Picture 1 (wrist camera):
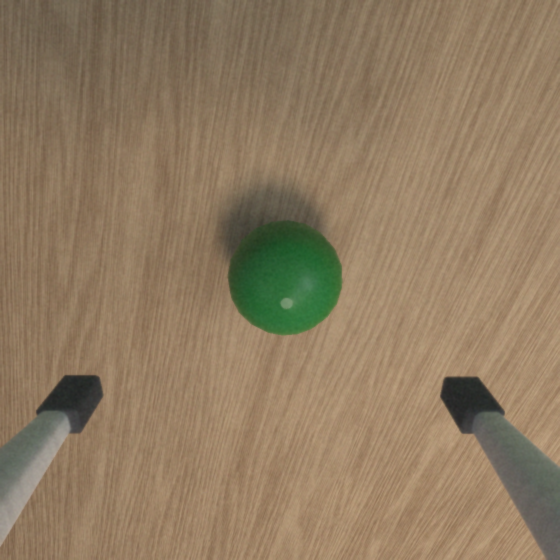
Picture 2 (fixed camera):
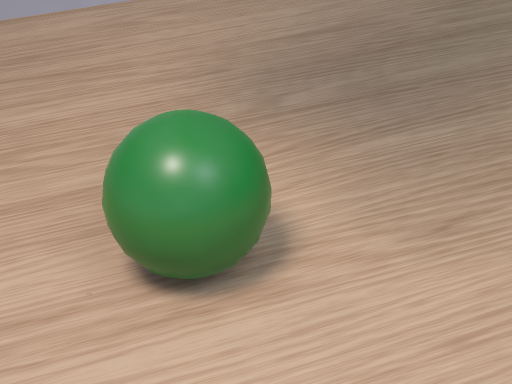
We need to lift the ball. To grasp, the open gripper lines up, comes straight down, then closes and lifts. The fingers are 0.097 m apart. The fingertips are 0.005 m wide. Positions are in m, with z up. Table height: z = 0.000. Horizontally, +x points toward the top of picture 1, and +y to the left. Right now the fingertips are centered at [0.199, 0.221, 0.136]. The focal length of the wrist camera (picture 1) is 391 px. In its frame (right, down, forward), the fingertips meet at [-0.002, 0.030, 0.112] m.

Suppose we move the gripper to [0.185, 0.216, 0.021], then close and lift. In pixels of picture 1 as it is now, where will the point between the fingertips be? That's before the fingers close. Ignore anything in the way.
[282, 277]

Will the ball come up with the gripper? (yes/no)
yes

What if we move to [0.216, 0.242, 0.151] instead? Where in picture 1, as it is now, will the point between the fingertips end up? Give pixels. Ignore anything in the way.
[178, 368]

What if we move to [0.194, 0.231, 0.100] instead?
[245, 337]

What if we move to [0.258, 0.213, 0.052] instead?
[291, 146]

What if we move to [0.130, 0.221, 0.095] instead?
[274, 453]

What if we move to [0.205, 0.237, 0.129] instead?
[218, 356]

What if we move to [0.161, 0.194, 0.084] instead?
[332, 380]

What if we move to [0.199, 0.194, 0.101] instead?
[346, 325]

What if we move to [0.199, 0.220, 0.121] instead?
[275, 357]
